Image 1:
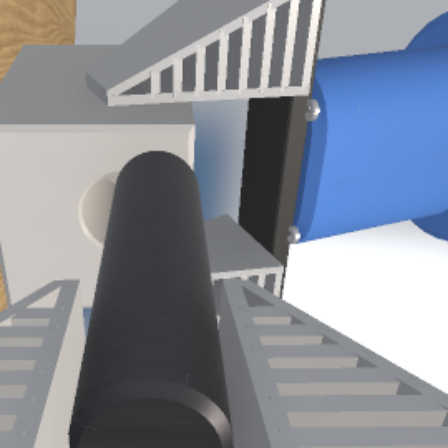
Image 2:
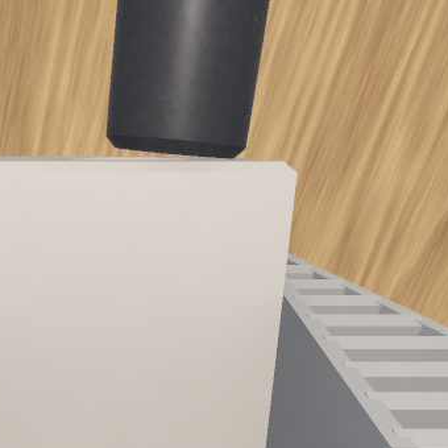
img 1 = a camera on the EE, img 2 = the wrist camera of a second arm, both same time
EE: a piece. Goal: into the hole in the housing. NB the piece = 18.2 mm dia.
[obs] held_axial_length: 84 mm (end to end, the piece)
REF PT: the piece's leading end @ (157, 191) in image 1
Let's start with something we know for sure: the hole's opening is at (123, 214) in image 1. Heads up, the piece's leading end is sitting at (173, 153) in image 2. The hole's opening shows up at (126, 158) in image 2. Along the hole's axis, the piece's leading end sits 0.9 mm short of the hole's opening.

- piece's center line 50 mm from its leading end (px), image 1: (154, 302)
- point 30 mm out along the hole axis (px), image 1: (118, 287)
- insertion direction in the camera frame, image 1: [-0.02, -0.63, 0.77]
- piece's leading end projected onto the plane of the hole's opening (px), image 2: (173, 159)
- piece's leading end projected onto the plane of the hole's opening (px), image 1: (157, 189)
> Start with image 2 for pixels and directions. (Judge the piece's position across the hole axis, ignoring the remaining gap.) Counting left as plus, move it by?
6.5 mm
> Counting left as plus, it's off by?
-6.5 mm
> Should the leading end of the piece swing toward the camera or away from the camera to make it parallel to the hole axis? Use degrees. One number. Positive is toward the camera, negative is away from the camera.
-2
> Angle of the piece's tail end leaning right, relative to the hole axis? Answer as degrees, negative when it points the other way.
5
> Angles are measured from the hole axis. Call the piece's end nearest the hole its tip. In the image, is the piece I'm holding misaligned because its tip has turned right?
No
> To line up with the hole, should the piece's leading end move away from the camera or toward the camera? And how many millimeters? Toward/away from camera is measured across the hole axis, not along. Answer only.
away, 7.0 mm
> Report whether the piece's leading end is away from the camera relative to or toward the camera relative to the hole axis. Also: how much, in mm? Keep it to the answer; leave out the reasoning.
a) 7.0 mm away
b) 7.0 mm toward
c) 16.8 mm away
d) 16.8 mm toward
b
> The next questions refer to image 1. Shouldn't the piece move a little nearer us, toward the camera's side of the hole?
No
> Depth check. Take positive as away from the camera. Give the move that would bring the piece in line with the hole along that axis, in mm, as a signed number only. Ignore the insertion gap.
+6.2
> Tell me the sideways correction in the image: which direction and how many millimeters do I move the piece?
Left, 7.3 mm
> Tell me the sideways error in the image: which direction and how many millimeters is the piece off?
Right, 7.3 mm
